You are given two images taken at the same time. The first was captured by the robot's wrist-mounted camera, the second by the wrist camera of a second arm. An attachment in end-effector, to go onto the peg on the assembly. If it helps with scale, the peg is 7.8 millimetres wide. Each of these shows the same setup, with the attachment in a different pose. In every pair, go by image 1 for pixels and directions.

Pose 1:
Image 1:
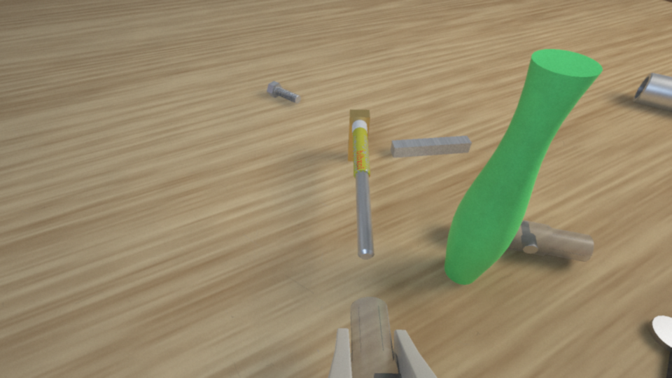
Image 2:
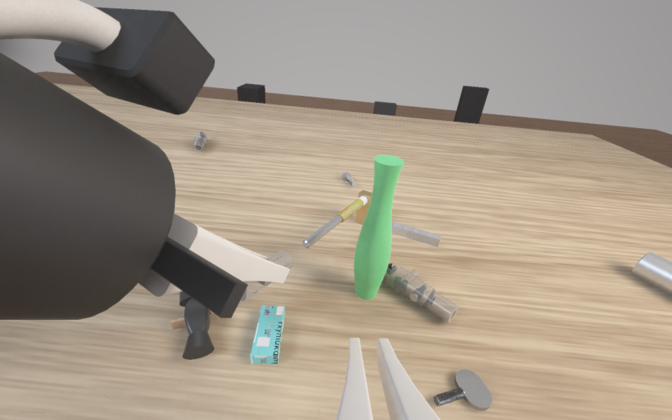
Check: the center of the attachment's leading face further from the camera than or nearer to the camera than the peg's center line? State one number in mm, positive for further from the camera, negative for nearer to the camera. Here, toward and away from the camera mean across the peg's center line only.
-0.1

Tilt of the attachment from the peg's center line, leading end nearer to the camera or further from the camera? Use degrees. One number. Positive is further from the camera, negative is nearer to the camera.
9

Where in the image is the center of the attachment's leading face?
[368, 307]

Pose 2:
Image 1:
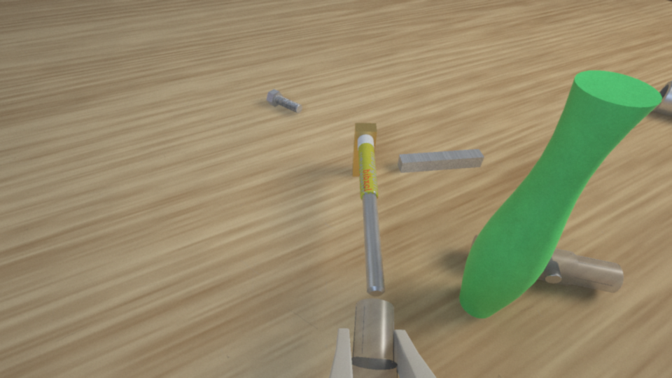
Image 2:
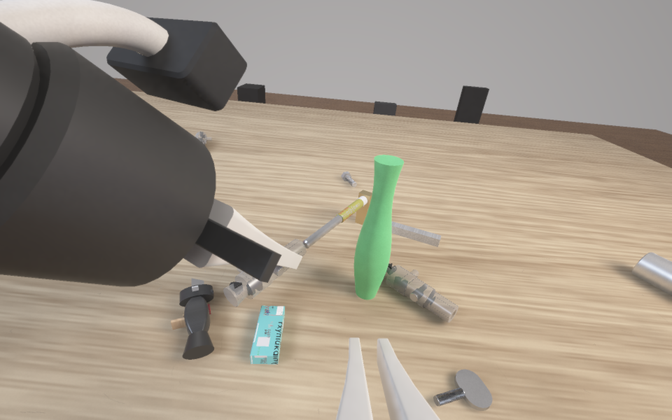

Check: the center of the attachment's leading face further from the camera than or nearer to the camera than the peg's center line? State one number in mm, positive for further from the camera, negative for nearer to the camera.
-1.4

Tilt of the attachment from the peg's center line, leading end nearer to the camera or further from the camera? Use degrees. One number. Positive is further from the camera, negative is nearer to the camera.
-4

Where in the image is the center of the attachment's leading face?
[374, 305]

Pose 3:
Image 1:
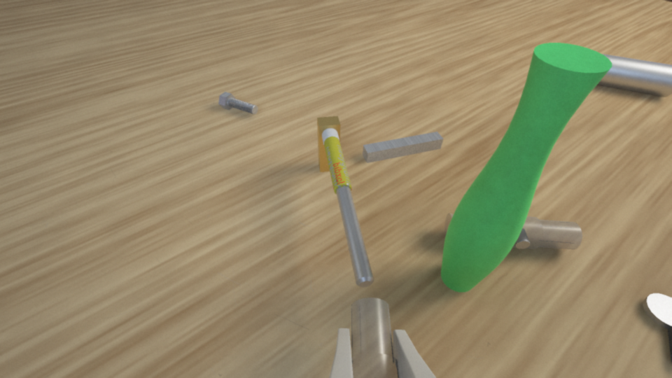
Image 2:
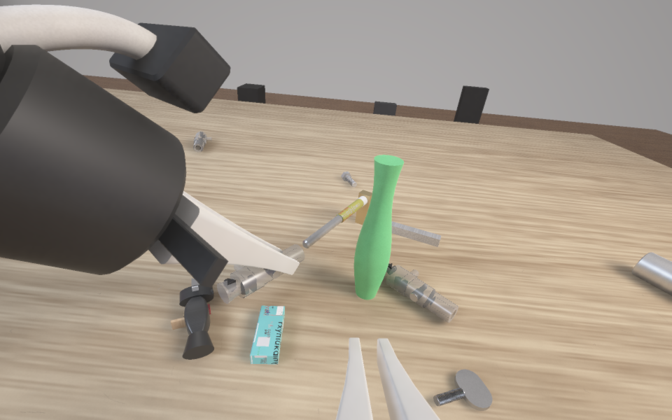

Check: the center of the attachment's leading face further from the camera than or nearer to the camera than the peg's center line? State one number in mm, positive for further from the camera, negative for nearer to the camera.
2.5

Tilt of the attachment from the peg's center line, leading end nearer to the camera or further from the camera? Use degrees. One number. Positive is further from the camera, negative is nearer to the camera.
2

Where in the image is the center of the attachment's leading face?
[369, 306]

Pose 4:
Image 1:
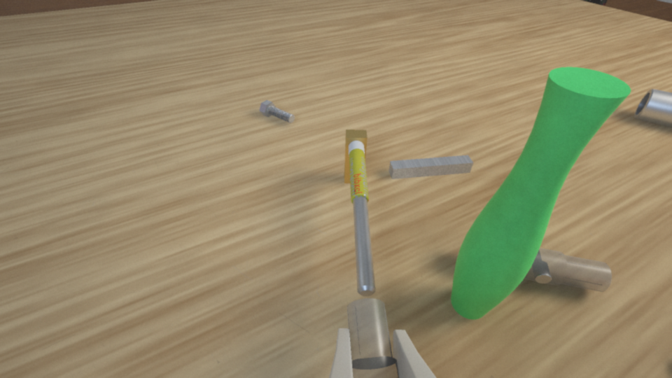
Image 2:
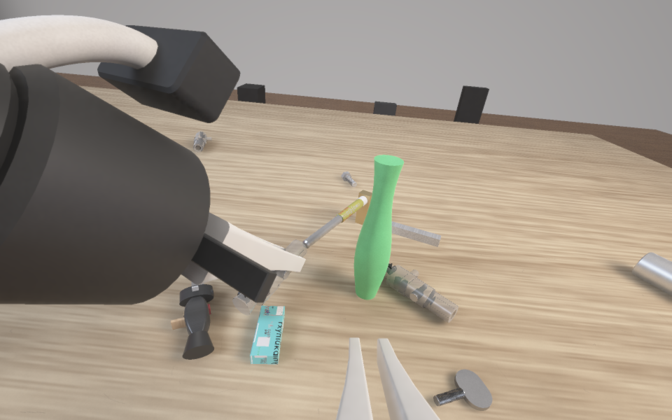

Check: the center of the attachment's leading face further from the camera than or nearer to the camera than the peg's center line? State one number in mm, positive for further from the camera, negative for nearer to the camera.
-1.2

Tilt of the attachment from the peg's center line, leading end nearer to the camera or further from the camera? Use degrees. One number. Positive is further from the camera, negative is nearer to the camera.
-7

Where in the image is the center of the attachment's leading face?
[365, 305]

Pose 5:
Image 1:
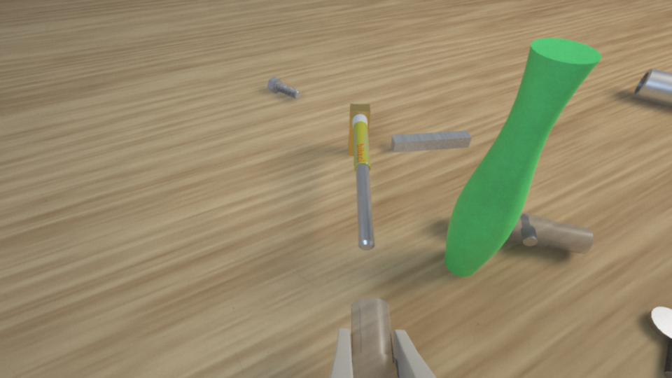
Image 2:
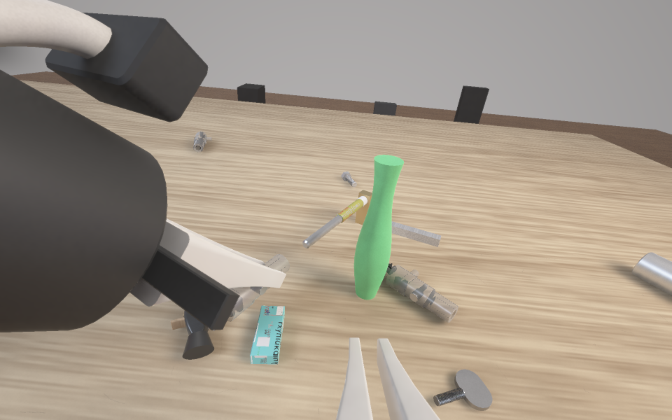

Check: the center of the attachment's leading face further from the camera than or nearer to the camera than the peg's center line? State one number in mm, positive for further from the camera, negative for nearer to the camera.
0.0

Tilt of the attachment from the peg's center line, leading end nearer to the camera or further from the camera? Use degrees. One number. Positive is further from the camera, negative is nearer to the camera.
0

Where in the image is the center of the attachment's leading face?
[369, 306]
